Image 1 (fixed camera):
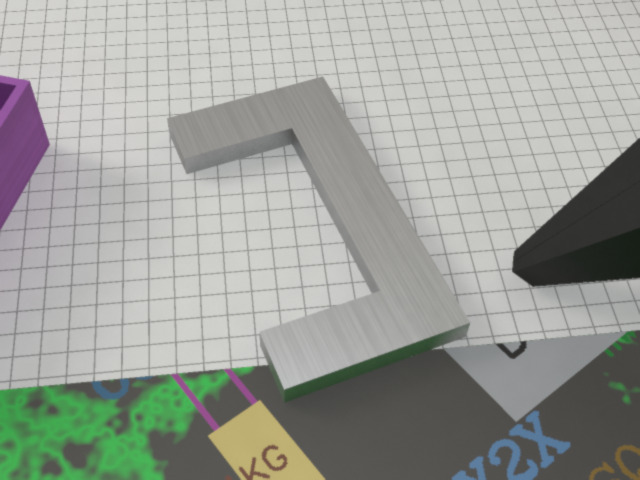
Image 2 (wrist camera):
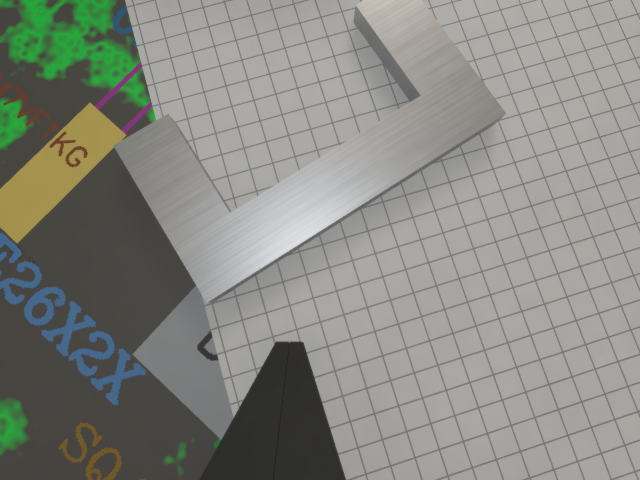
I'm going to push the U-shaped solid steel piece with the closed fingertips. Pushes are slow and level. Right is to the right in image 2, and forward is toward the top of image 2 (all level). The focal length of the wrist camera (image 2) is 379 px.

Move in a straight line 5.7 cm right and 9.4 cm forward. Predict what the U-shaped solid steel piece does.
It slides, and turns counterclockwise by about 10° (seen from above).

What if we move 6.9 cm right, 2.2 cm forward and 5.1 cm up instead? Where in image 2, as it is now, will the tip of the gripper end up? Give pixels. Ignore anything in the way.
(533, 295)

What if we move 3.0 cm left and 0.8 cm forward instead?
(215, 330)
